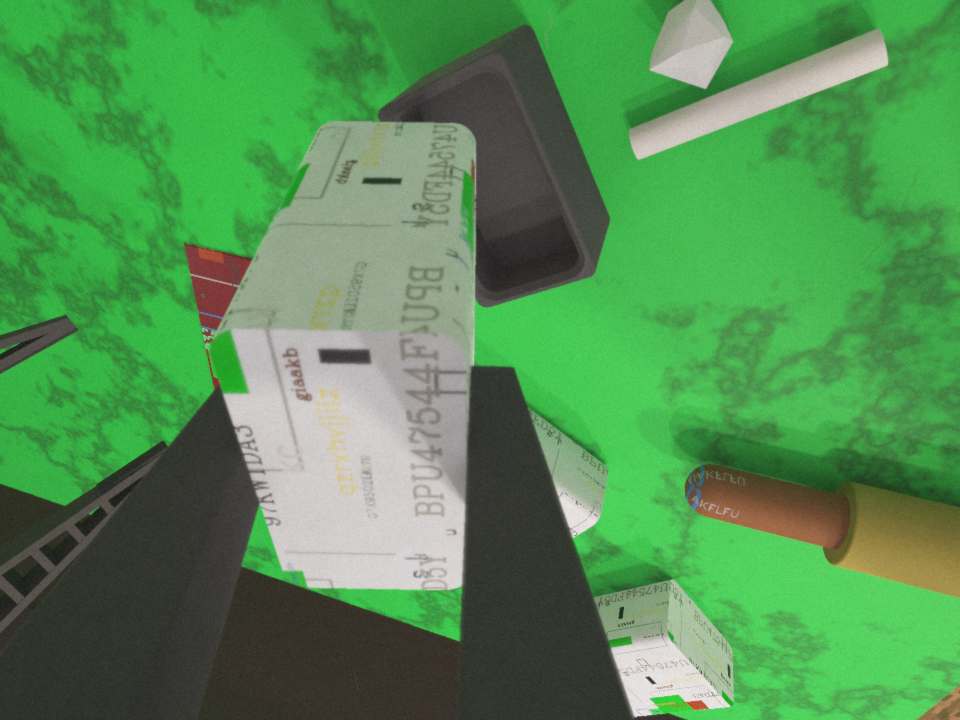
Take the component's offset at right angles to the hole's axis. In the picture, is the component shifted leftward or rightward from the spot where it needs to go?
It's shifted leftward.

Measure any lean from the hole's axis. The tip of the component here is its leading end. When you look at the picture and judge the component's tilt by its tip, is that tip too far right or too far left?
The tip is too far left.

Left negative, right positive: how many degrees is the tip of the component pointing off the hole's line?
-15°

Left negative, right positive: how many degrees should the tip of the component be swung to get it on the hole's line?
15°

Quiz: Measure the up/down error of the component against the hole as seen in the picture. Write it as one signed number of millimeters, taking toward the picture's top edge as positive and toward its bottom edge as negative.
+5.7 mm

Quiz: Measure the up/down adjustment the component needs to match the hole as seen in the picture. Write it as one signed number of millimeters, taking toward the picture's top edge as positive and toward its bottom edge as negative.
-5.7 mm

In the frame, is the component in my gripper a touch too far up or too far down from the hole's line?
up

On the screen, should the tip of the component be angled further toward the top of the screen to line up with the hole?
No

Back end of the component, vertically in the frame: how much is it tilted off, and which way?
4°, down

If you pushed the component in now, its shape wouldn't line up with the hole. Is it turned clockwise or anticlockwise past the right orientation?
It's turned clockwise past it.

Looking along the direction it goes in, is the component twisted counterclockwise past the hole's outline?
No.
